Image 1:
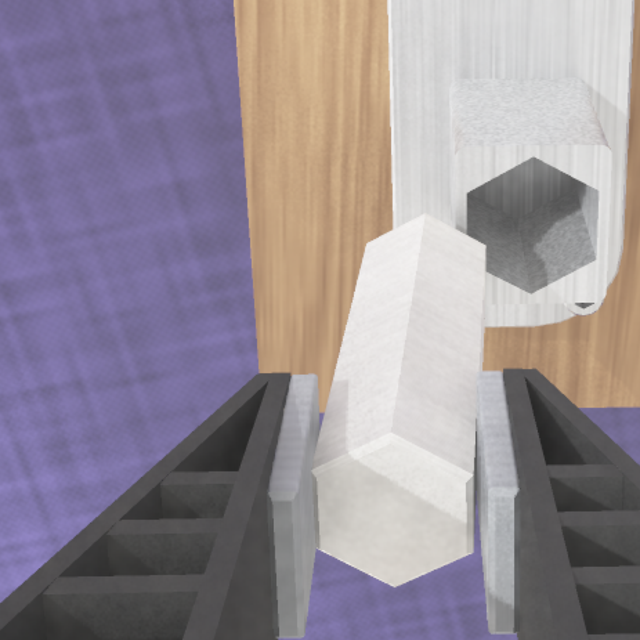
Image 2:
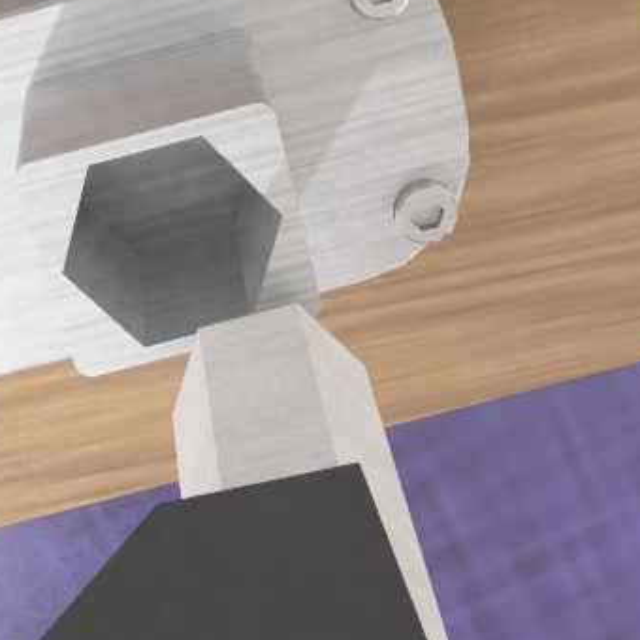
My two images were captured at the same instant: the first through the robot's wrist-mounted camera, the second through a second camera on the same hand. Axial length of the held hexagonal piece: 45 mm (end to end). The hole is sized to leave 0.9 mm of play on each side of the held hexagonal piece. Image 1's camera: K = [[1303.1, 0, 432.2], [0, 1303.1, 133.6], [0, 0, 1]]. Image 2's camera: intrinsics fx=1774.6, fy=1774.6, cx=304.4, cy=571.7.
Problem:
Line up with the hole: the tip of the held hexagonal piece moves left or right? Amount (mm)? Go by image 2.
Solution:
5.7 mm left

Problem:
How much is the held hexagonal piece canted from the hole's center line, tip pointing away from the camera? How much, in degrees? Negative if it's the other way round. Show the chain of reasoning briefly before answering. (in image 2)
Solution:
If it were straight, the held hexagonal piece would be seen about 25° from end-on
It's seen about 29° from end-on
Its rear end leans 29 - 25 = 4° farther from the camera, so its tip points closer to the camera
Answer: -4

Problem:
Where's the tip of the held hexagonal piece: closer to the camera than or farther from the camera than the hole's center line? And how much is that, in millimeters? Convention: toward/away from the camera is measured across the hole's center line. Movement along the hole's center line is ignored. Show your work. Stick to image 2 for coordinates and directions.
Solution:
Image 2: tip at [267, 387], hole at [172, 244]
Image 1: tip at [426, 272], hole at [532, 226]
Let g be the gap along the axis, d the offset away from image 2's camera, and s the offset to the right in image 2
s ≈ 5.7 mm
In image 2 it looks 11.8 mm out along the axis: 0.34 g + 0.94 d - 0.06 s = 11.8
In image 1 it looks 2.9 mm out along the axis: 0.43 g - 0.27 d + 0.86 s = 2.9
Solving: g = 2.8 mm, d = 11.9 mm
Answer: 11.9 mm farther

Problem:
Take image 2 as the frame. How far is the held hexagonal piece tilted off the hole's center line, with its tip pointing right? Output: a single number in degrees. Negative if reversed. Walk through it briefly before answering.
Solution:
Tip at [267, 387]
10 mm back along its center line: [280, 450]
If it were straight, that would be at [278, 441]
The difference has a component of 0.7 px right
At about 13.36 px/mm, that's 0.7 / 13.36 = 0.1 mm
Its rear end leans asin(0.1 / 10) = 1° that way, so its tip points left
Answer: -1

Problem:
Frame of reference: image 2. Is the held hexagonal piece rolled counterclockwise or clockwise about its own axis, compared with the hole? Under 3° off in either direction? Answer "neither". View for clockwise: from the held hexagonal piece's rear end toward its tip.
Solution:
neither
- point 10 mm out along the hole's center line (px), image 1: [540, 265]
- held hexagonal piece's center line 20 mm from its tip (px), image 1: [414, 362]
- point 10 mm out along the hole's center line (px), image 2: [177, 291]
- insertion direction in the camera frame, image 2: [-0.10, -0.50, 0.86]
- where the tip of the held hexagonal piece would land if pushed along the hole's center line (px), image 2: [264, 372]
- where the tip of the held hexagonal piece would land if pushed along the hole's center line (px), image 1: [426, 261]

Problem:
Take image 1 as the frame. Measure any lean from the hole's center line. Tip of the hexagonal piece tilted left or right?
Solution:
Right

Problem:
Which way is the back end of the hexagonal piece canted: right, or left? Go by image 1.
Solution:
It's canted left.
